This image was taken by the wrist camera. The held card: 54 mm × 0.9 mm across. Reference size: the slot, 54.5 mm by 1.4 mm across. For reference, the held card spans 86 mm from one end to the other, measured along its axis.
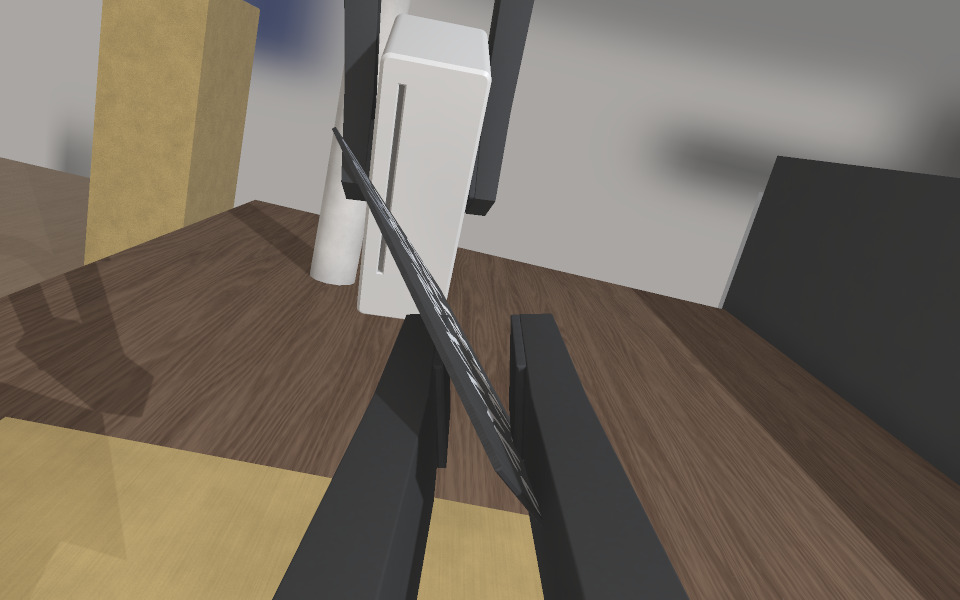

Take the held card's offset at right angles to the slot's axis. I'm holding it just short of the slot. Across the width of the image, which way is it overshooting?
To the right.
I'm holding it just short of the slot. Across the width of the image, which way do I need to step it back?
To the left.
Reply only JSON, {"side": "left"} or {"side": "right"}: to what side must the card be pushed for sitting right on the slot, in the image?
{"side": "left"}
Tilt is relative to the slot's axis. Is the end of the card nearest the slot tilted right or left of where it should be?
left
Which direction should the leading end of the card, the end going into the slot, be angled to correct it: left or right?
right
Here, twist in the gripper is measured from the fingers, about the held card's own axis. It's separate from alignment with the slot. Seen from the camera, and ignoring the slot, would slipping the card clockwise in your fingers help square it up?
Yes
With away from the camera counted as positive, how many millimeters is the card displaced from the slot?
-2.8 mm
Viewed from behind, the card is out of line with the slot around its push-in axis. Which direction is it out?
Counterclockwise
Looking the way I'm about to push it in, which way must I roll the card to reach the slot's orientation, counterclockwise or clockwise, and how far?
Clockwise, 34°.
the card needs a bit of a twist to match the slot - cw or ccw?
cw
